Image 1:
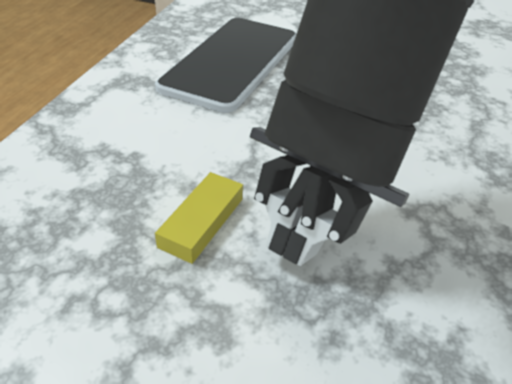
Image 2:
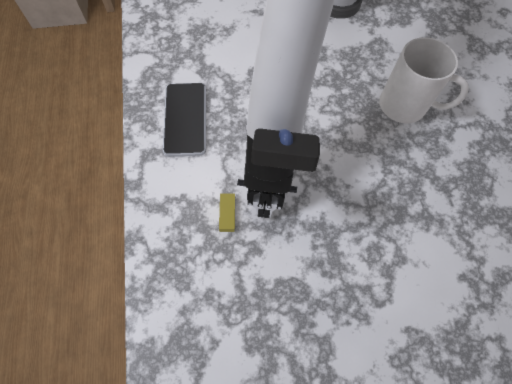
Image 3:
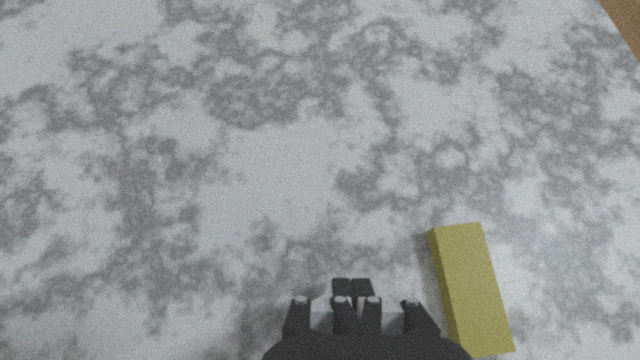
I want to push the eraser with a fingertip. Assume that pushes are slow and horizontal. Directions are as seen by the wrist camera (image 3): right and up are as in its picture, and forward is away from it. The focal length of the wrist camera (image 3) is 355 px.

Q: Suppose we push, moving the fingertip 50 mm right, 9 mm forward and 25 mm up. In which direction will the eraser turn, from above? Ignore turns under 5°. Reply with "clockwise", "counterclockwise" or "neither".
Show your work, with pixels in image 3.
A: The push goes from (350, 303) to (453, 245).
In image 3, it goes mostly right.
The center of mass is at (467, 286).
The push's line passes above the center of mass.
Pushing right, above the center of mass, turns it clockwise.
Answer: clockwise

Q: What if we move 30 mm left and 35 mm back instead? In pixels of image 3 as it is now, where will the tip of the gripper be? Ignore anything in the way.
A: (274, 337)

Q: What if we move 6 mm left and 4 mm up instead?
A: (337, 294)

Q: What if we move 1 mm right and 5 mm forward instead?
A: (352, 299)

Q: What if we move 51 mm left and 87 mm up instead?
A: (237, 112)

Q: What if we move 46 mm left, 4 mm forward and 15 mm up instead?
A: (250, 267)
